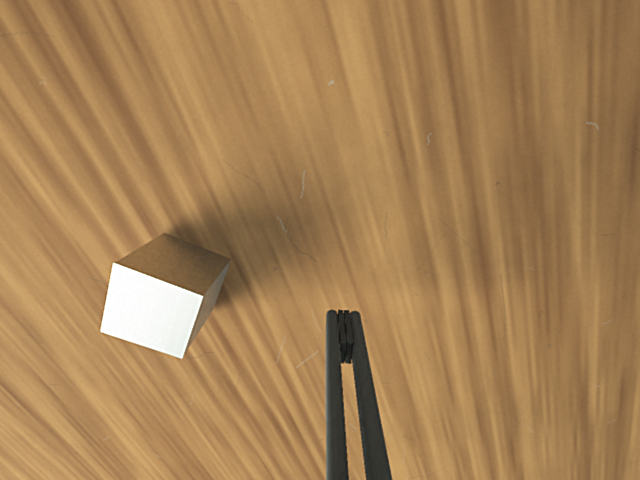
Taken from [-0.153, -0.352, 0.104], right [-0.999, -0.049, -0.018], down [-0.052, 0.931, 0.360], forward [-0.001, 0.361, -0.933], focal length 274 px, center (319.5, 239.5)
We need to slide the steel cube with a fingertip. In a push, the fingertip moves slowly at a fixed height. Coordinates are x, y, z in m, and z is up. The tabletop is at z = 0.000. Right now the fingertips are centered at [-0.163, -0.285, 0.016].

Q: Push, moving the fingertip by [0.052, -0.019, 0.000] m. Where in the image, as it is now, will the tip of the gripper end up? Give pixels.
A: [205, 268]

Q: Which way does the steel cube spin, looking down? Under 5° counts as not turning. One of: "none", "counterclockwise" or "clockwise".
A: counterclockwise

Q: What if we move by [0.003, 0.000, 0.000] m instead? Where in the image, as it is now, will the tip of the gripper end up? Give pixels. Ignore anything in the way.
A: [334, 319]

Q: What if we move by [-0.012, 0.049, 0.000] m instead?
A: [361, 410]

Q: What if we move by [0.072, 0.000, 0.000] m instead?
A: [158, 309]

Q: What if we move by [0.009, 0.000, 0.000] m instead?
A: [318, 318]

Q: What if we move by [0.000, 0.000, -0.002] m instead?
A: [342, 316]

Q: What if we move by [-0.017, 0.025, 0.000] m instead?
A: [379, 370]
